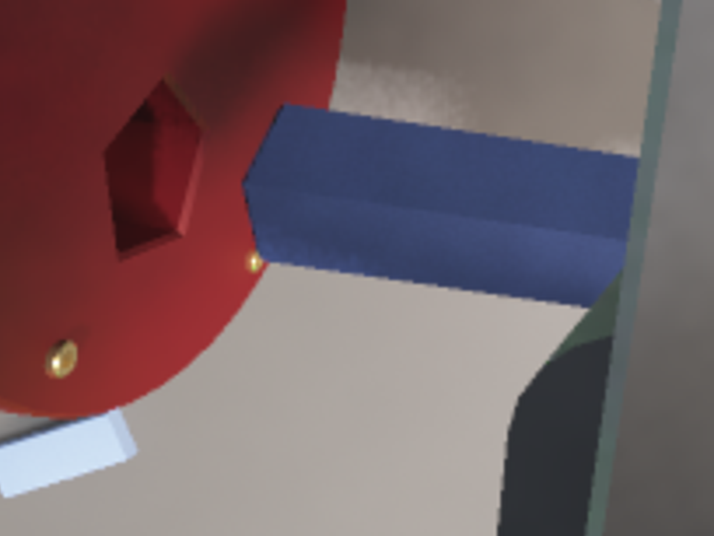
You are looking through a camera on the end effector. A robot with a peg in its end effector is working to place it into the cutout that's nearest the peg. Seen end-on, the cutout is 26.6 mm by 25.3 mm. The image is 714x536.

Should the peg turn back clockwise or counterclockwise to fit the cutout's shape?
clockwise
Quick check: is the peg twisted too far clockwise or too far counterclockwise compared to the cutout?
counterclockwise
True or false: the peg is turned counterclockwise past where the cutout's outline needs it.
True
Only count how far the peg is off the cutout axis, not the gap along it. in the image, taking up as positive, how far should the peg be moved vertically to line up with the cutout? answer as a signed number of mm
-1.1 mm
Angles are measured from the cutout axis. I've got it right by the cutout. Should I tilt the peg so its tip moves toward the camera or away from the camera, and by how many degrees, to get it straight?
Tip toward the camera, 2°
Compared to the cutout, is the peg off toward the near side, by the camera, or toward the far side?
Toward the near side, 5.6 mm.
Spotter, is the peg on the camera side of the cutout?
Yes
